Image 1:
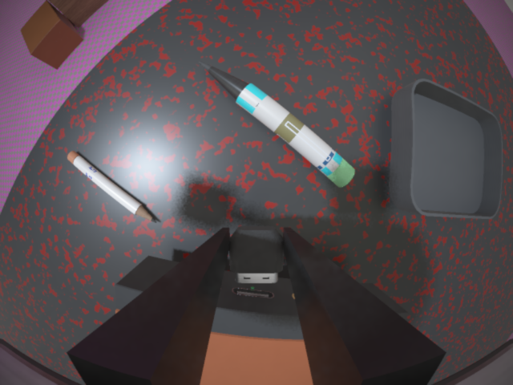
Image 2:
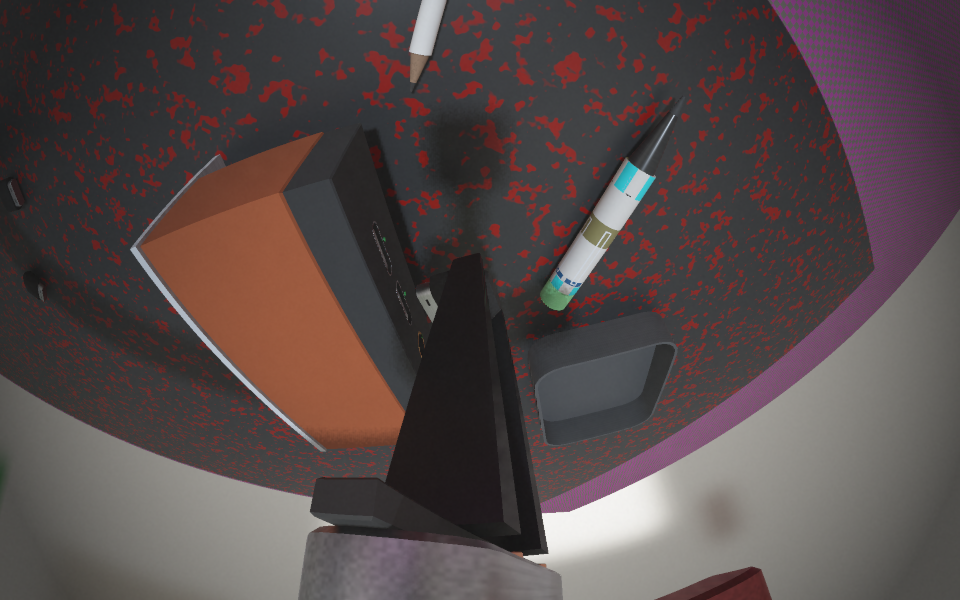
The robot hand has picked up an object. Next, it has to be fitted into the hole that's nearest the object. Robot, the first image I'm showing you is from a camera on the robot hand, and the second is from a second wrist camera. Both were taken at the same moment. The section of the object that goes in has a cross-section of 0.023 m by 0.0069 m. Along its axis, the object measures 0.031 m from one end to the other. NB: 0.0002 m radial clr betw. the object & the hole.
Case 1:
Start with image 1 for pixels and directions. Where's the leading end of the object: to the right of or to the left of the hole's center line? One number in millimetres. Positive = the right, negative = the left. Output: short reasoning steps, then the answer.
Leading end at [256, 280], hole at [253, 292]
Gap along the axis ≈ 10.3 mm
Pushed straight in, it lands at [253, 296]
Its miss has a component of 0.9 px to the right
Scale that way ≈ 1.75 px/mm
Offset = 0.9 / 1.75 = 0.5 mm
Final answer: 0.5

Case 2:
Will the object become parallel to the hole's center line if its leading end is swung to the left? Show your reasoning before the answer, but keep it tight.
Leading end at [256, 280]
30 mm back along its center line: [256, 228]
If it were straight, that would be at [266, 228]
The difference has a component of 9.2 px to the left
At about 1.94 px/mm, that's 9.2 / 1.94 = 4.7 mm
Its rear end leans asin(4.7 / 30) = 9° that way, so its leading end points to the right
Final answer: yes

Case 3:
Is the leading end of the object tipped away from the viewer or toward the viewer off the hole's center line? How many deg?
away, 6°

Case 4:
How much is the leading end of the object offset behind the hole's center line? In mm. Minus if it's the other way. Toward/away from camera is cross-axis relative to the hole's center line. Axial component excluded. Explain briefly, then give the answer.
Image 1: leading end at [256, 280], hole at [253, 292]
Image 2: leading end at [426, 306], hole at [404, 303]
Let g be the gap along the axis, d the offset away from image 1's camera, and s the offset to the right in image 1
s ≈ 0.5 mm
In image 1 it looks 7.3 mm out along the axis: 0.89 g + 0.46 d = 7.3
In image 2 it looks 2.9 mm across the axis (down is positive): -0.6 d + 0.8 s = 2.9
Solving: g = 10.4 mm, d = -4.2 mm
Final answer: -4.2

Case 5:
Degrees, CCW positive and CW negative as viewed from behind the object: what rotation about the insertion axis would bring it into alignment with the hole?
3°
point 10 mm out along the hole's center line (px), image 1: [256, 277]
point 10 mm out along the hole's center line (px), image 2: [425, 300]
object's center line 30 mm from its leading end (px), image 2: [493, 291]
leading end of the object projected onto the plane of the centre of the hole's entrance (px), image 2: [403, 310]
